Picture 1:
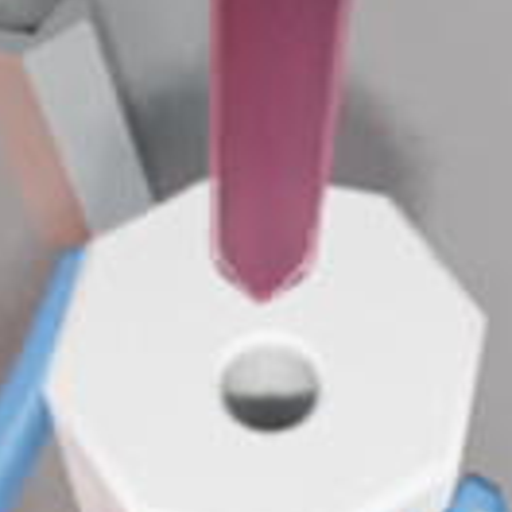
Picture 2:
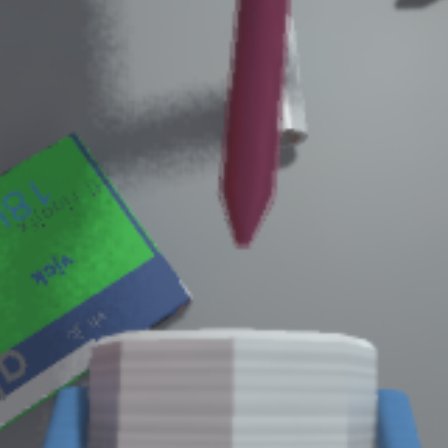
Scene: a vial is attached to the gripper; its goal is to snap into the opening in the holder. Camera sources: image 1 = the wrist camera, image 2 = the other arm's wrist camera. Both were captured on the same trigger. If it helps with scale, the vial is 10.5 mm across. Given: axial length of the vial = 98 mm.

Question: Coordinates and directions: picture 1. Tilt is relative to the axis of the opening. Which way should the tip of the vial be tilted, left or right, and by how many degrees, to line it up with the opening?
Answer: Right, 3 degrees
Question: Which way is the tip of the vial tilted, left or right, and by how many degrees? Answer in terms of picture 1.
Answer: Left, 3 degrees
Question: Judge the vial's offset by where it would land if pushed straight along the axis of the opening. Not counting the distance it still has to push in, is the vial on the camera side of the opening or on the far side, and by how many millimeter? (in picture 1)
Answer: On the far side, 1.4 mm.
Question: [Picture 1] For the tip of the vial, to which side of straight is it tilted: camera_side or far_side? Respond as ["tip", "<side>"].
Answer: ["tip", "far_side"]
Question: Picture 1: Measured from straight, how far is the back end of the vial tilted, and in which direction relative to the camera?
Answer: 3°, toward the camera
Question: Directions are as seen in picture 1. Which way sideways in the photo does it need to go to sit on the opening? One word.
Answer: right
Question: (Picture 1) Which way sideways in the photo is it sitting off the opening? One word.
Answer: left
